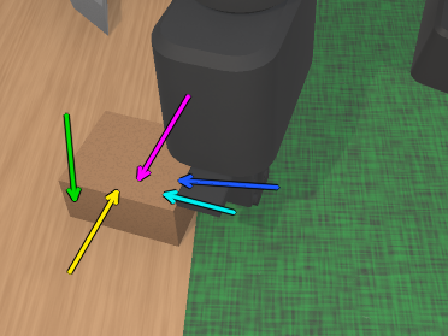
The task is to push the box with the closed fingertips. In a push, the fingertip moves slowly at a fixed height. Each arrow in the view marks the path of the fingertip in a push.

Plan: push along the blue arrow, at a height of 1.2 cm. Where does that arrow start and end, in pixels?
From [277, 187] to [181, 180]

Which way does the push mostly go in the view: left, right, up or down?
left

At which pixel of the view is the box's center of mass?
[140, 175]

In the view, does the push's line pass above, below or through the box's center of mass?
Through it

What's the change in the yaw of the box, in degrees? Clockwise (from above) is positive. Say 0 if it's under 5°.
0
